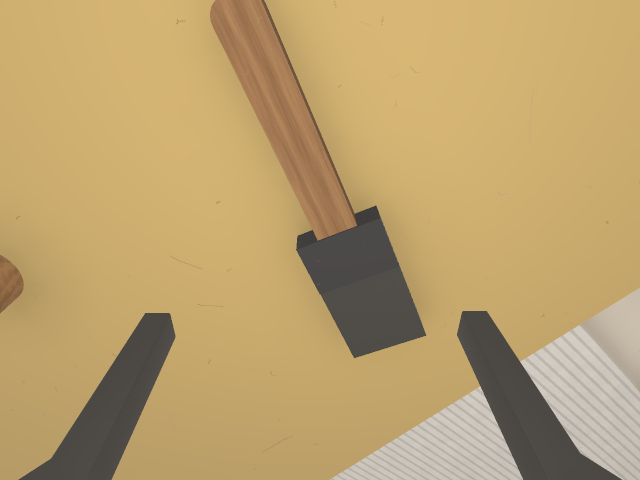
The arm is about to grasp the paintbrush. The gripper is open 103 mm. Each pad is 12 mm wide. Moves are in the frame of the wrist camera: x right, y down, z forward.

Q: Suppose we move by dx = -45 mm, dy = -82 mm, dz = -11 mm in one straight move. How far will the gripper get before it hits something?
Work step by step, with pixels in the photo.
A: Path of the gripper's tip: (316, 324) to (180, 84)
Height above the table: 50 mm to 20 mm
Nothing is in the way.
Answer: All the way
